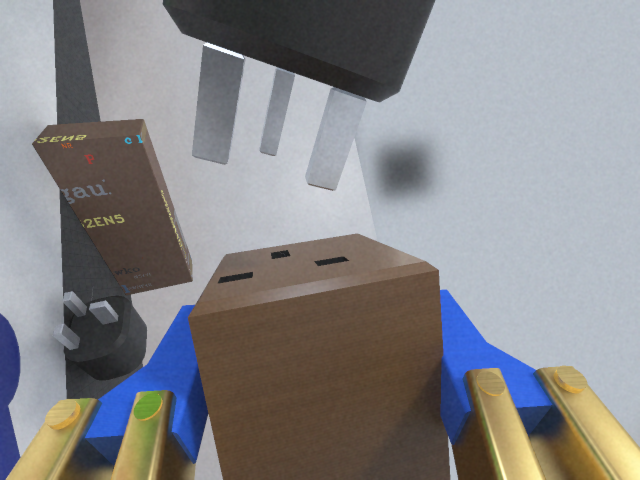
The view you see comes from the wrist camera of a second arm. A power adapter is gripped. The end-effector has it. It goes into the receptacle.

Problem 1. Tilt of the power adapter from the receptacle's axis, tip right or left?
left

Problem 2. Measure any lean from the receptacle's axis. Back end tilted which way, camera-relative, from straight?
Toward the camera.

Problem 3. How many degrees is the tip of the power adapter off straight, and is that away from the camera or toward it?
22.6°, away from the camera

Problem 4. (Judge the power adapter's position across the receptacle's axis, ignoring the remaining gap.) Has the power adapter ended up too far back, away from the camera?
No
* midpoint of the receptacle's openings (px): (282, 260)
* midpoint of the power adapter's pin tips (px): (267, 159)
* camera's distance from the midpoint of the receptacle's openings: 7.8 cm
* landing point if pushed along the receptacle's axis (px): (283, 264)
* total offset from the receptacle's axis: 5.1 mm
